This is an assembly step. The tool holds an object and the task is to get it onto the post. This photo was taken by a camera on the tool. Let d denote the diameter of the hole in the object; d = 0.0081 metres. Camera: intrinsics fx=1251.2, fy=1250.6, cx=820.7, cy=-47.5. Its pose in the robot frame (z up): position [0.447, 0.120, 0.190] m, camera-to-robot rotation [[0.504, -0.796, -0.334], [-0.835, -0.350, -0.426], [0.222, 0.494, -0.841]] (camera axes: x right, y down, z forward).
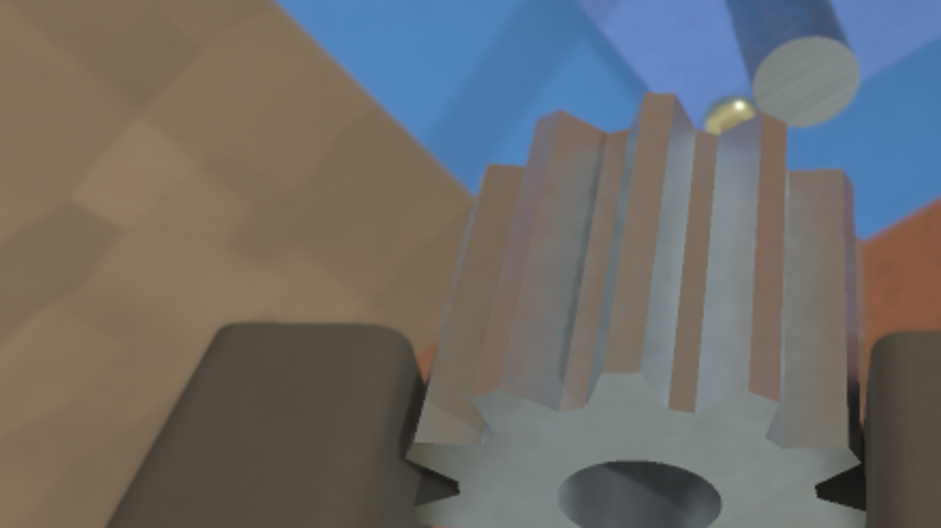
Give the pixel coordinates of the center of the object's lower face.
x=671, y=227
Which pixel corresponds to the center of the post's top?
x=806, y=82
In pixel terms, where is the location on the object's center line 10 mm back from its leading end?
x=653, y=378
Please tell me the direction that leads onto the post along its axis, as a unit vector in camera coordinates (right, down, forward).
[-0.22, -0.49, 0.84]
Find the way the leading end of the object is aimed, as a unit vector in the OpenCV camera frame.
[0.00, -0.63, 0.77]
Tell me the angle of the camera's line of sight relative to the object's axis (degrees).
52
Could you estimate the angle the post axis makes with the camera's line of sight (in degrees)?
38
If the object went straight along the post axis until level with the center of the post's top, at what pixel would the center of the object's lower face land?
x=648, y=102
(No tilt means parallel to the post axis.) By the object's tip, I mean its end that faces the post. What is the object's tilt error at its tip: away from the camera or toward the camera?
The tip is off by 7° toward the camera.
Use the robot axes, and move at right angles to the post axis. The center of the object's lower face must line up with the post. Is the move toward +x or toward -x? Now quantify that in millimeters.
5.5 mm +x
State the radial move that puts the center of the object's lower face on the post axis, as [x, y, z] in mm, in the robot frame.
[5.5, -9.4, 0.0]
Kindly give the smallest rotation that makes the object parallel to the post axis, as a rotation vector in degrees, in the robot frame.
[6, 14, 0]
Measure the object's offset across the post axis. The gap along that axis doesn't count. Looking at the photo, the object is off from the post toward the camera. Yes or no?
Yes
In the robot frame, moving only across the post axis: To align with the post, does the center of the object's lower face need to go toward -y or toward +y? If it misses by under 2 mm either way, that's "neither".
-y
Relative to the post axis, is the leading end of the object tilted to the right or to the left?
right
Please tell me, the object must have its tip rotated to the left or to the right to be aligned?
To the left.
